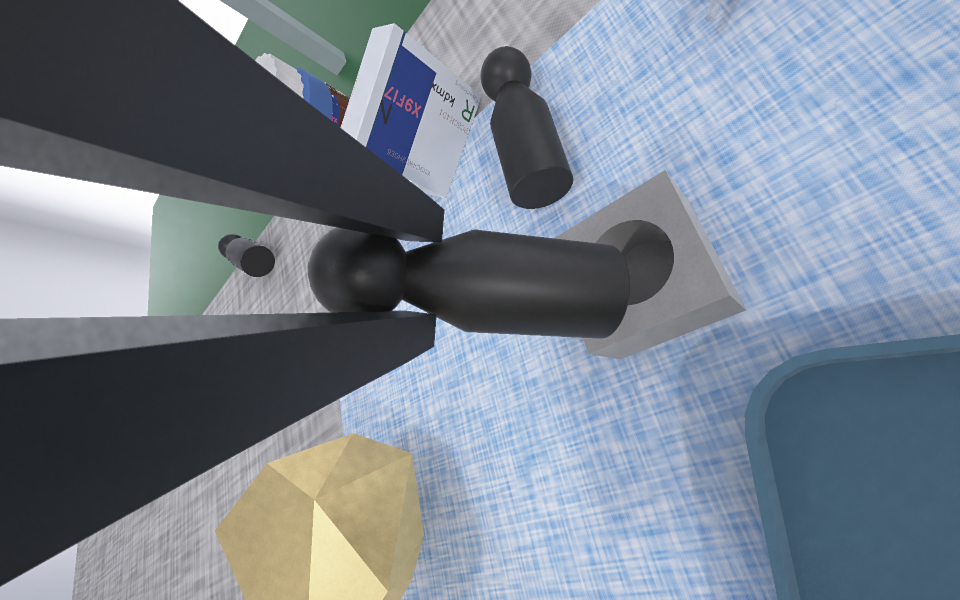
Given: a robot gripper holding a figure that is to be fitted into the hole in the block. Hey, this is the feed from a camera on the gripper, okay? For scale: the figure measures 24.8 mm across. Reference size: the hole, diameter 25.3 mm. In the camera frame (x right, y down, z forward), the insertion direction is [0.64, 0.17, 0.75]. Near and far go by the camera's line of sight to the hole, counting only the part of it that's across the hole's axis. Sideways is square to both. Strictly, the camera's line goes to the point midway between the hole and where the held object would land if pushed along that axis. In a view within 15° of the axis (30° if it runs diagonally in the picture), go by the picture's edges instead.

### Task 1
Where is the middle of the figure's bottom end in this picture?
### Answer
(603, 291)
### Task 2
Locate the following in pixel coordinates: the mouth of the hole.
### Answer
(628, 262)
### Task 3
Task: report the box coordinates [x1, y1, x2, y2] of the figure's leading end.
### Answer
[581, 246, 630, 336]
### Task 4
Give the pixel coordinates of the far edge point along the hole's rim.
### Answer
(594, 245)
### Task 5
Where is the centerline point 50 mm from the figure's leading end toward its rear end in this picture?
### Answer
(412, 276)
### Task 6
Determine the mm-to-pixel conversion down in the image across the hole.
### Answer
3.6
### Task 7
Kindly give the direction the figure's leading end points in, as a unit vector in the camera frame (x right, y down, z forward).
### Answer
[0.96, 0.06, 0.26]
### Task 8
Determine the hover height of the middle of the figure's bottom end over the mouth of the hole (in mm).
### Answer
12.8 mm
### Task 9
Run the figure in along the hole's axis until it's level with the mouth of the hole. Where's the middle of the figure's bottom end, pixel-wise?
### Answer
(622, 300)
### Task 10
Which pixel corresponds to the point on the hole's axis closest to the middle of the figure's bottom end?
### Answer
(609, 250)
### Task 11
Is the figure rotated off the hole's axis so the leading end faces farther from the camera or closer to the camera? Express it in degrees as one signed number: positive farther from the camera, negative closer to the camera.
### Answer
-29
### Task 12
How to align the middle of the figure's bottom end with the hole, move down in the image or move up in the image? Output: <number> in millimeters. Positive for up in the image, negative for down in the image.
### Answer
10.2
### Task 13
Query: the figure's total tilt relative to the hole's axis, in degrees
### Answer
35 degrees
